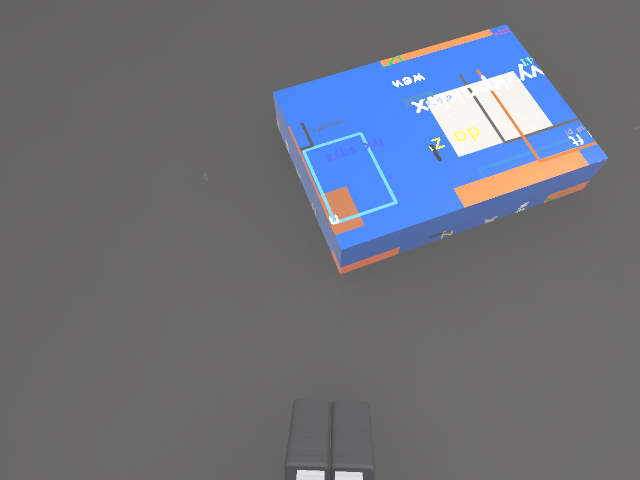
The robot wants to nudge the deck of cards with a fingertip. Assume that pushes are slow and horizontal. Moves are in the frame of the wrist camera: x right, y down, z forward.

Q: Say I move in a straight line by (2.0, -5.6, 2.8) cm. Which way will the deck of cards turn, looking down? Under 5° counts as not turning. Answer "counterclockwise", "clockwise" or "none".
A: clockwise
